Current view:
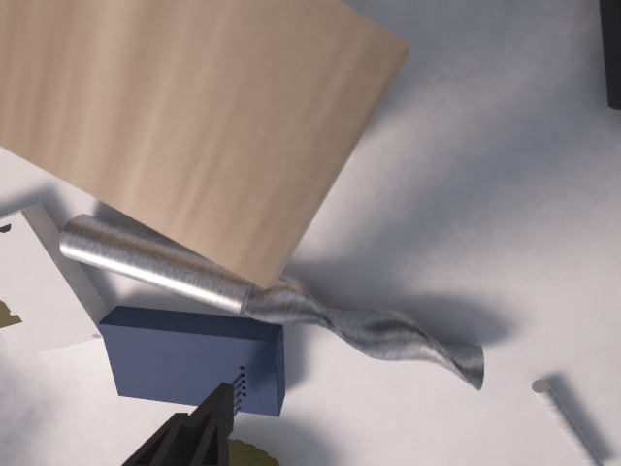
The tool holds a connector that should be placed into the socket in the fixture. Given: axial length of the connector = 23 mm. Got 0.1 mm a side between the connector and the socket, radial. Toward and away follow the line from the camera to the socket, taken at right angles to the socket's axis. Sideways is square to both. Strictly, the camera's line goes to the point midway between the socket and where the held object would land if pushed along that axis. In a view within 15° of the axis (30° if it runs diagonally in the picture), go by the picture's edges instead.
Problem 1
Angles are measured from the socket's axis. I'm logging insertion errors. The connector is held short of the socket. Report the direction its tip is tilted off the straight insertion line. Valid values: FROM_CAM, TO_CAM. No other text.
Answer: FROM_CAM
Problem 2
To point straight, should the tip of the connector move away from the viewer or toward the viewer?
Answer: toward
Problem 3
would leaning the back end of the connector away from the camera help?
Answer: yes
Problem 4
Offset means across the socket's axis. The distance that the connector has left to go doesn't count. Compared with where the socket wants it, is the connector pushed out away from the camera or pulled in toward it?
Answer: Pushed out
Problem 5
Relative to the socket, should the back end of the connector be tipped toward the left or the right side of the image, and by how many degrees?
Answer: Toward the right side, 15 degrees
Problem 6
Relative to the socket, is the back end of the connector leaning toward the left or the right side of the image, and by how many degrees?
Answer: Toward the left side, 15 degrees
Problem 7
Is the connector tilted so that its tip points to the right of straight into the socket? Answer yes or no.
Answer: yes
